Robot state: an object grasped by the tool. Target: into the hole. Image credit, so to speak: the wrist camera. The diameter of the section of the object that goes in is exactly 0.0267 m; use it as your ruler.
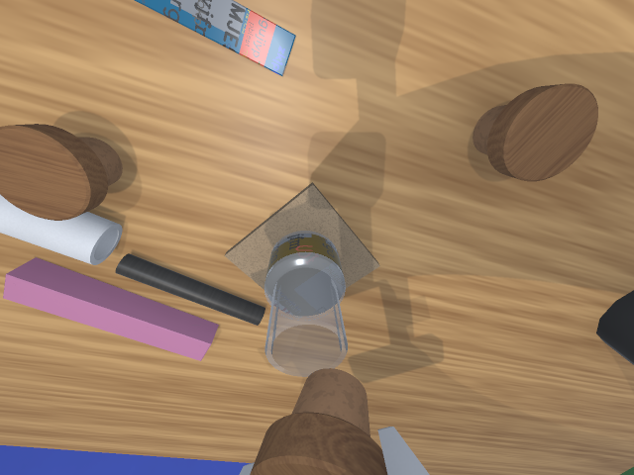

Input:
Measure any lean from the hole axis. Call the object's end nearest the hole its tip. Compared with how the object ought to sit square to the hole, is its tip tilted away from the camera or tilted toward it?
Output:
Away from the camera

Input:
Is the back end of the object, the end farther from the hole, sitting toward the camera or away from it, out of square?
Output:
Toward the camera

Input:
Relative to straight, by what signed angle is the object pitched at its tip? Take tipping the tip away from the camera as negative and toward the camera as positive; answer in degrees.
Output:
-9°

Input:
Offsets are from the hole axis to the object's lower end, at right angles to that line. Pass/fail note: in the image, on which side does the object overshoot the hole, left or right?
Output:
Right

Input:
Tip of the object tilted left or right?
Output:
Right

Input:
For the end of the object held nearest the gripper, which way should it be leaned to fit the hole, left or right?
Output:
right

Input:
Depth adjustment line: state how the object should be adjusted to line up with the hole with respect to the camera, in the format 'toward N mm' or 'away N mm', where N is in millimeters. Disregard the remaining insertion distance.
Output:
toward 10.7 mm
